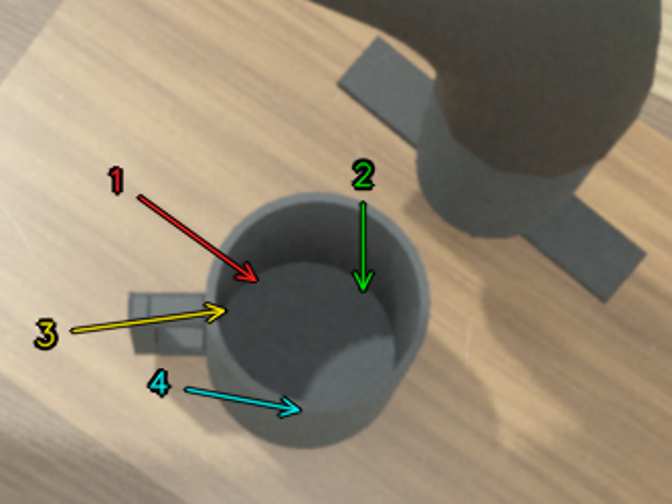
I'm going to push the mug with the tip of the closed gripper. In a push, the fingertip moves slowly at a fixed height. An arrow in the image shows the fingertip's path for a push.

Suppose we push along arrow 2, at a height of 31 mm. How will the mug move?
It slides, and turns clockwise by about 15° (seen from above).
